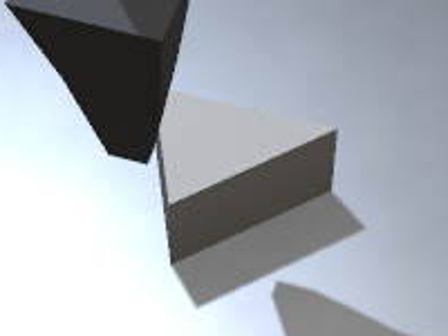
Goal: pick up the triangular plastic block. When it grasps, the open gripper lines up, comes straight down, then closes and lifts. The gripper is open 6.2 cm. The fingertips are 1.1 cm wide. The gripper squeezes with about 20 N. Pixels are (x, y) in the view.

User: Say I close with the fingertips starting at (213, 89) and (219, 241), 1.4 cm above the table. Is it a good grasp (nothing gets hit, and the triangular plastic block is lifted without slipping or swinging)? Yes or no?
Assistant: Yes
